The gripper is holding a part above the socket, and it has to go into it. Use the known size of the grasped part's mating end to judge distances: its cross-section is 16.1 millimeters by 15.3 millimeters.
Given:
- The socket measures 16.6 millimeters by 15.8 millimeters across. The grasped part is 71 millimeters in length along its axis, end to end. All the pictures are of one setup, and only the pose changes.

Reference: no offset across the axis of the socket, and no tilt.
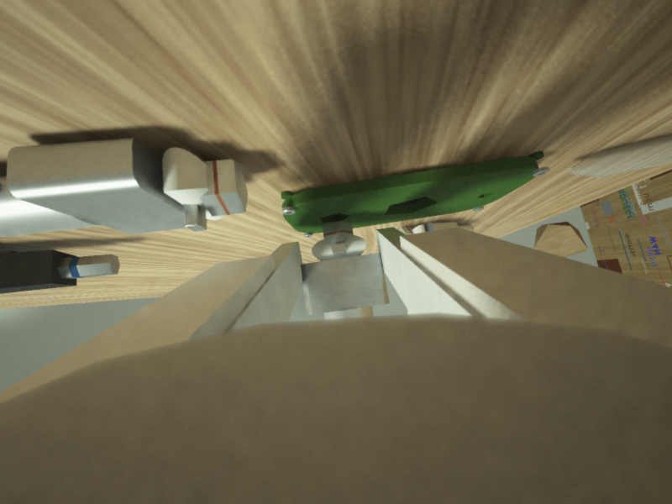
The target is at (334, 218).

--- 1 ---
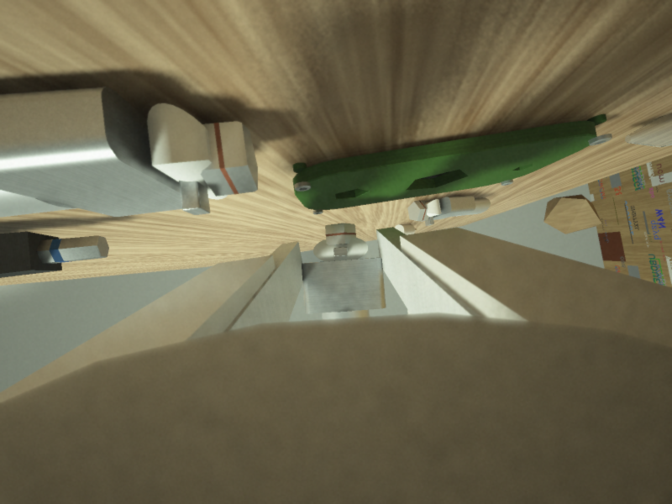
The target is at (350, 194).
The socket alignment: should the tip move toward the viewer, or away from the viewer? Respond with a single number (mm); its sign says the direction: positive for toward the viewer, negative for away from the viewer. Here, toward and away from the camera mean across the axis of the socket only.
14.3
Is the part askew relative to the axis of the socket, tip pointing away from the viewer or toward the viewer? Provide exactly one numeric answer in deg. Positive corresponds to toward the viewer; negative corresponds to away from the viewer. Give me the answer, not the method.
0
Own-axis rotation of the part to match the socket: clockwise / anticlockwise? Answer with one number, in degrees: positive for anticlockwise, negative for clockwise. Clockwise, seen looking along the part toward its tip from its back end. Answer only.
0
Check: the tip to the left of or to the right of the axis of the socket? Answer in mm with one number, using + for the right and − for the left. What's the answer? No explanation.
-8.0
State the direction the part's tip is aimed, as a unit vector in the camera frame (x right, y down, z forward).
[-0.08, -1.00, 0.04]
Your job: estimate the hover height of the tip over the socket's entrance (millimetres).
11.5 mm

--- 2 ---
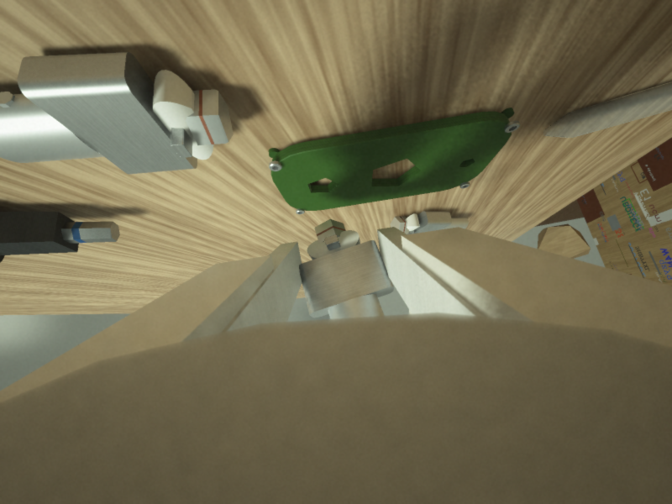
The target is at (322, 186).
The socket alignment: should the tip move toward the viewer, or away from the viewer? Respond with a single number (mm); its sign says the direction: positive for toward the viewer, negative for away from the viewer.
3.4
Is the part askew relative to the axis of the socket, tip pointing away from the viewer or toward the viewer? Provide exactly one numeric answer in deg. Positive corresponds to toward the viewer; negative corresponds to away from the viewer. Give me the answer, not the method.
-11
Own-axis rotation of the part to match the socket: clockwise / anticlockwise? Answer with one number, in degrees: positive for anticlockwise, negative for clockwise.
-3
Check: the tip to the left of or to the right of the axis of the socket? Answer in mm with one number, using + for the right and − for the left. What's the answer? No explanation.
0.2
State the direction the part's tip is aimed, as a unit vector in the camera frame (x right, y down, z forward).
[-0.28, -0.85, 0.44]
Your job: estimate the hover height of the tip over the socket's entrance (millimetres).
23.0 mm

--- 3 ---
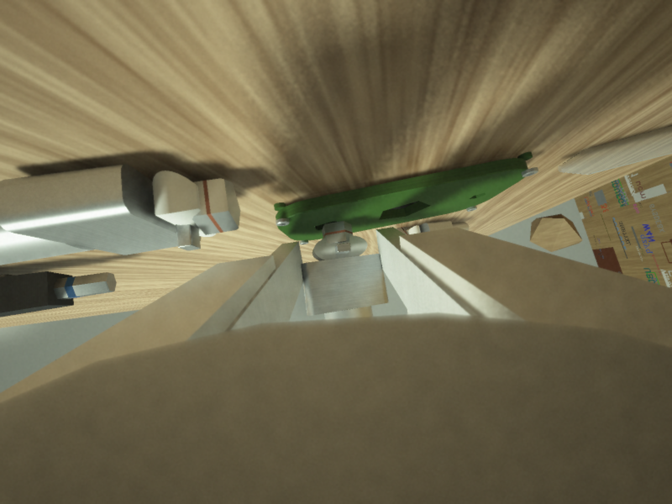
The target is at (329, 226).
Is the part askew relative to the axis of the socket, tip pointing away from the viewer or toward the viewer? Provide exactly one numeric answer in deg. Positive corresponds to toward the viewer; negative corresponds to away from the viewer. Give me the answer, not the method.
0
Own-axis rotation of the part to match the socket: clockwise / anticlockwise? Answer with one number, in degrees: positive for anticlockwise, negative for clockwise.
13
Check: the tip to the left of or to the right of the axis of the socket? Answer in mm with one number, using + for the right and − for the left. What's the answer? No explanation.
3.5
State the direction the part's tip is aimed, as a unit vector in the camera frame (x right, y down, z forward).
[-0.14, -0.98, 0.16]
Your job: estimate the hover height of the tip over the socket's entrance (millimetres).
0.5 mm

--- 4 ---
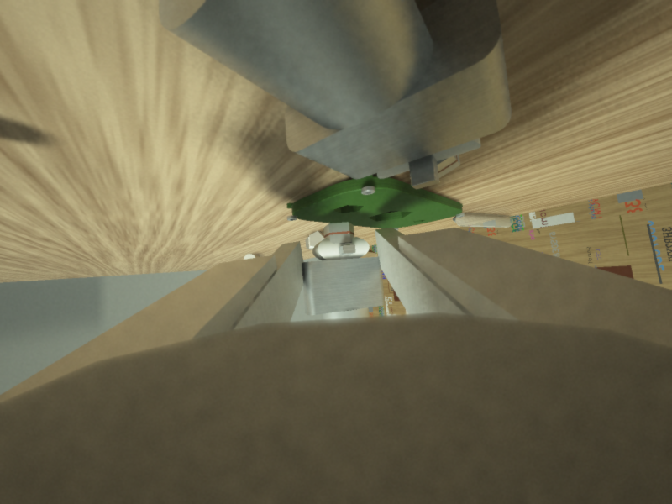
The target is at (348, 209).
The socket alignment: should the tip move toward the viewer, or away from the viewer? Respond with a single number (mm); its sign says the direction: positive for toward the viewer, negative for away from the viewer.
-3.1
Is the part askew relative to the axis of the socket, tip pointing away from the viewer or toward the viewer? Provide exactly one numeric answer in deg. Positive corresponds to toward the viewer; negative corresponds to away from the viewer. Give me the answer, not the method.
0
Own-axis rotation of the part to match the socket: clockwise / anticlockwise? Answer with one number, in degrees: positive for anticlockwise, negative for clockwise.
-27
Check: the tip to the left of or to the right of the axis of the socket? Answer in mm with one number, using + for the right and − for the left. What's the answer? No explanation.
-6.3
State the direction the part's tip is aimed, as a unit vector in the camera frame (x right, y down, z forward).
[-0.09, -0.99, 0.10]
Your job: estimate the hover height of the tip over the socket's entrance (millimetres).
8.5 mm

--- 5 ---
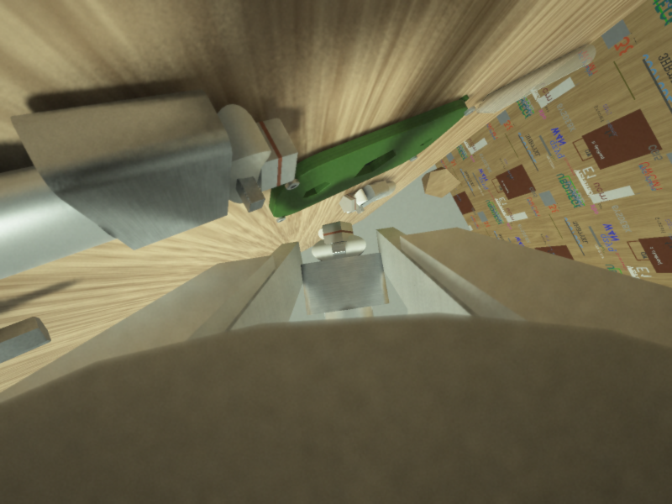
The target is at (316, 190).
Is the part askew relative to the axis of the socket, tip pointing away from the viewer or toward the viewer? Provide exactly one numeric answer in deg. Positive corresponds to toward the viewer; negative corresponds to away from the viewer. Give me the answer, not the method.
-10
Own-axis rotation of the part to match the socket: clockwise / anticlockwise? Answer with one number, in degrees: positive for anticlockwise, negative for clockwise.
-19
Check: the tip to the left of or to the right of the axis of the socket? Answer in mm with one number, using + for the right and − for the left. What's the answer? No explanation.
0.2
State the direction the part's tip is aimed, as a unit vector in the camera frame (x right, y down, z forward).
[-0.14, -0.98, 0.16]
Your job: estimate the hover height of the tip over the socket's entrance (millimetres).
20.6 mm

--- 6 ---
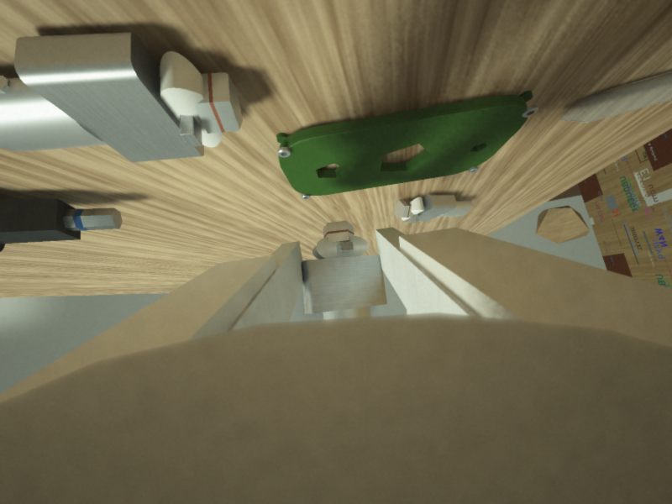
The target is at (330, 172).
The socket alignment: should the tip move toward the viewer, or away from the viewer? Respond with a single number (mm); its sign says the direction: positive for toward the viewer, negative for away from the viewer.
2.1
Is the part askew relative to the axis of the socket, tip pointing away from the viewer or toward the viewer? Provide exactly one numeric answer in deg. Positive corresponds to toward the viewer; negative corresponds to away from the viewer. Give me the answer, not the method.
0
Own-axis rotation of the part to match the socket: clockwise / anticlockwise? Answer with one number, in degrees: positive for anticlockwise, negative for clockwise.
18
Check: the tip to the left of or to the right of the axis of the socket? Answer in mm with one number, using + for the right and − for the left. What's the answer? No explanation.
-0.4
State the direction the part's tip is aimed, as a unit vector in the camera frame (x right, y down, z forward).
[-0.11, -0.98, 0.18]
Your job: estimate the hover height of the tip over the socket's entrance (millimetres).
29.1 mm

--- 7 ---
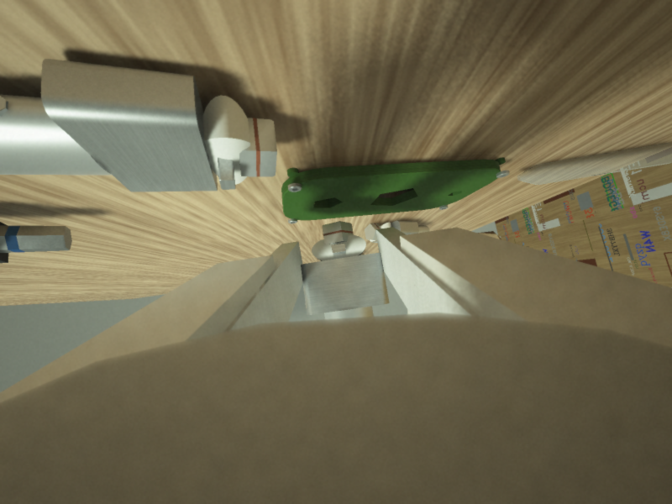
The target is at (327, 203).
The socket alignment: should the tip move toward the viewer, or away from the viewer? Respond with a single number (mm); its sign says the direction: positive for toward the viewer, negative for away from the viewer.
-3.8
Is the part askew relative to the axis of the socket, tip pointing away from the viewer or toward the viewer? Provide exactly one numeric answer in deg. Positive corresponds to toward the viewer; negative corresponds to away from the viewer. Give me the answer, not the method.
0
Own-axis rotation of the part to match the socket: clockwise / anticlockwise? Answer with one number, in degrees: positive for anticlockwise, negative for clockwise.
-13
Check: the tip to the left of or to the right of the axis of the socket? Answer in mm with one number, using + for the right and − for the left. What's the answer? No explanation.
2.8
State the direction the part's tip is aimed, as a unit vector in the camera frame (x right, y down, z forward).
[-0.14, -0.98, 0.16]
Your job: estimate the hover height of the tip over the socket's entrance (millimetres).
13.6 mm
